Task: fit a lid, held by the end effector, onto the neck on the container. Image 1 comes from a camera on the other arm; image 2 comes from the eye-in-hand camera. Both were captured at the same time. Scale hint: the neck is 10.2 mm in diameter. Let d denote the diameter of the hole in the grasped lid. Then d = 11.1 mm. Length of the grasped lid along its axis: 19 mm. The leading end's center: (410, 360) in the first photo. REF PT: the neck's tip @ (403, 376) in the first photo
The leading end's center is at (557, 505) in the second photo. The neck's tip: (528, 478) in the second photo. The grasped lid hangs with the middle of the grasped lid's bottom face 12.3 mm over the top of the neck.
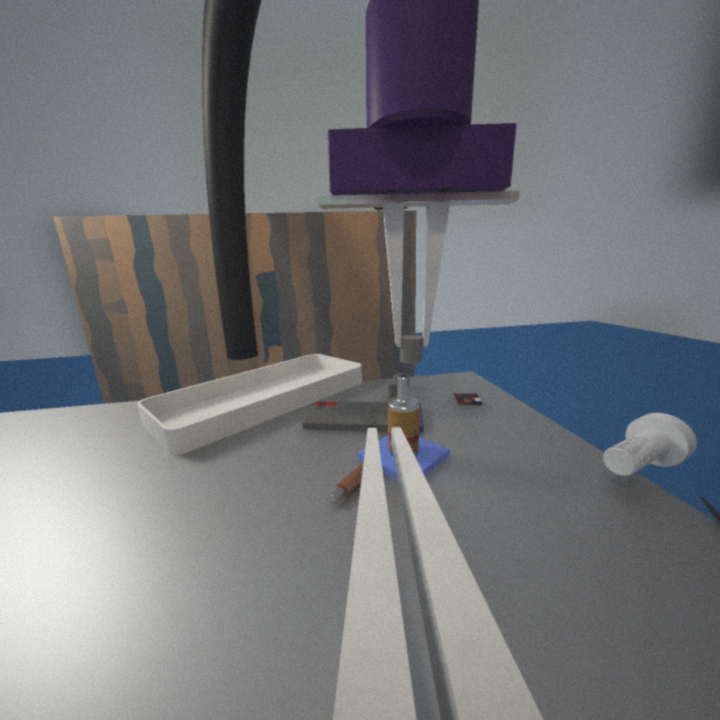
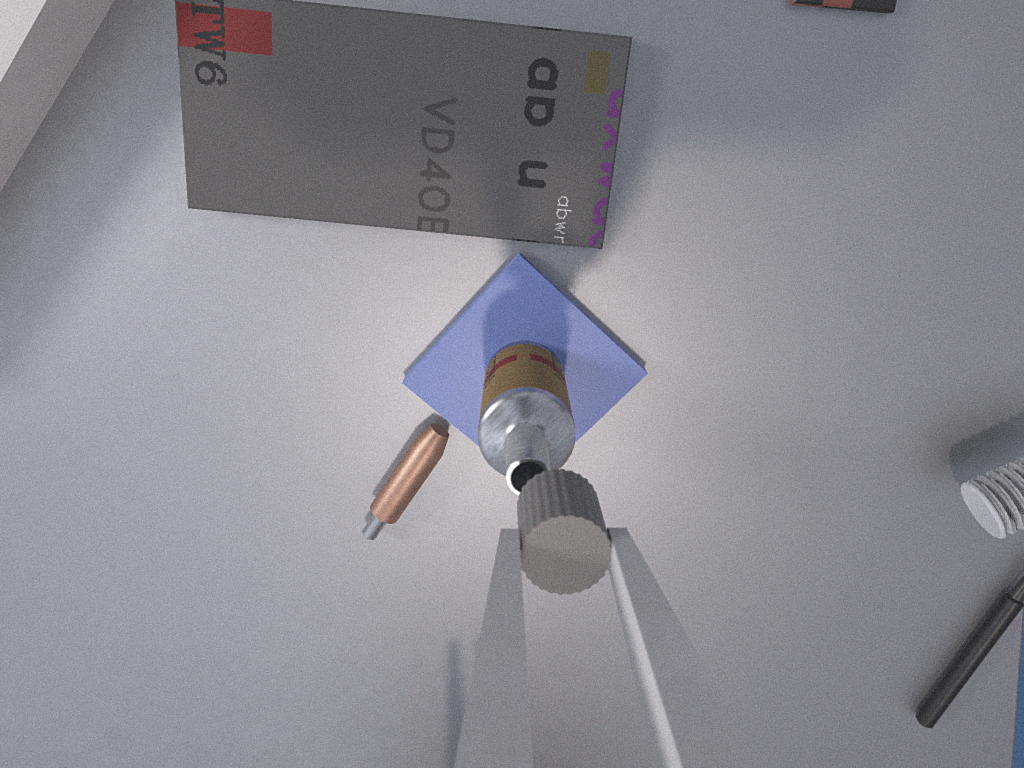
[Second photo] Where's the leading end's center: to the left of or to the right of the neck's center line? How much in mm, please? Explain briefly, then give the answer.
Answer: Leading end at (557, 505), neck at (528, 478)
Gap along the axis ≈ 12.3 mm
Pushed straight on, it lands at (554, 477)
Its miss has a component of 26.1 px right
Scale that way ≈ 4.43 px/mm
Offset = 26.1 / 4.43 = 5.9 mm
=> 5.9 mm right
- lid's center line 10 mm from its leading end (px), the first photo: (411, 348)
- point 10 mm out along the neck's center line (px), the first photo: (403, 363)
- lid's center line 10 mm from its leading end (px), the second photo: (561, 531)
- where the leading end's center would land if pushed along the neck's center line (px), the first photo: (410, 375)
